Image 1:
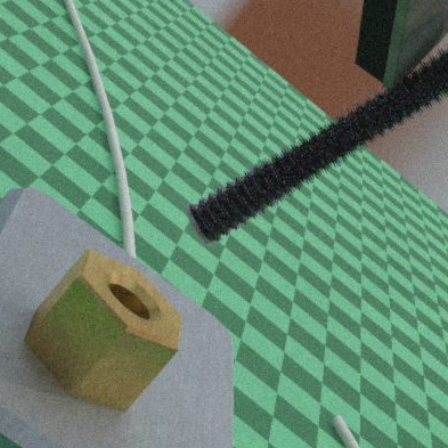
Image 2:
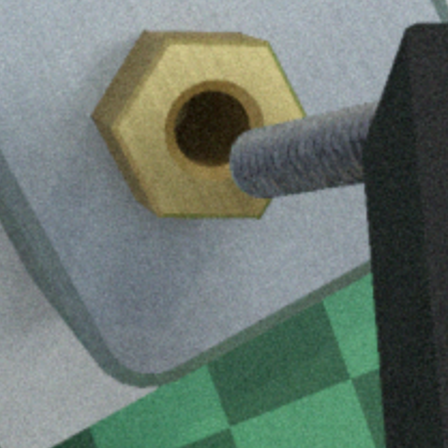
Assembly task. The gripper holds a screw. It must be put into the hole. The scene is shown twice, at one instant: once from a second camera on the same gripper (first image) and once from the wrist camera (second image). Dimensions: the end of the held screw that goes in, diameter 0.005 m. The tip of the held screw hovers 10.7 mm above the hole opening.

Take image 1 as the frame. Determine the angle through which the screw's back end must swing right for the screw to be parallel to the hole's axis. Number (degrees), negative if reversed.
-18
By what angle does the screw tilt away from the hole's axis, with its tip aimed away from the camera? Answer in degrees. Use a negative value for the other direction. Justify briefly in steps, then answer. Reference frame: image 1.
If it were straight, the screw would be seen about 73° from end-on
It's seen about 80° from end-on
Its back end leans 80 - 73 = 7° away from the camera, so its tip points towards the camera
Answer: -7
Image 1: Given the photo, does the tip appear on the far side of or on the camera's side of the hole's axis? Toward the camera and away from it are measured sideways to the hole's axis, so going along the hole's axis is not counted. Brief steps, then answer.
Image 1: tip at (197, 227), hole at (133, 296)
Image 2: tip at (259, 164), hole at (214, 130)
Let g be the gap along the axis, d the offset away from image 1's camera, and s the offset to the right in image 1
s ≈ 0.4 mm
In image 1 it looks 9.4 mm out along the axis: 0.93 g + 0.37 d = 9.4
In image 2 it looks 3.7 mm out along the axis: 0.24 g - 0.67 d + 0.71 s = 3.7
Solving: g = 10.6 mm, d = -1.3 mm
Answer: Camera's side
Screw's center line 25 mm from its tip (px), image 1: (405, 98)
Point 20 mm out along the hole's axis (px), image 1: (252, 155)
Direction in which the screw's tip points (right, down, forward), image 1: [-0.85, 0.53, 0.07]
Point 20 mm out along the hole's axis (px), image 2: (281, 163)
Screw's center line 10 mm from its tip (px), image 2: (334, 149)
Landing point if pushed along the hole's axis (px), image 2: (225, 146)
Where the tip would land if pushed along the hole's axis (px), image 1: (133, 302)
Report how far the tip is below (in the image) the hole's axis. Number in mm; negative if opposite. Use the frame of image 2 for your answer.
1.2
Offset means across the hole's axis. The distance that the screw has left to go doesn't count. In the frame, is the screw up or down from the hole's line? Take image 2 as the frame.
It's down from the line in the frame.
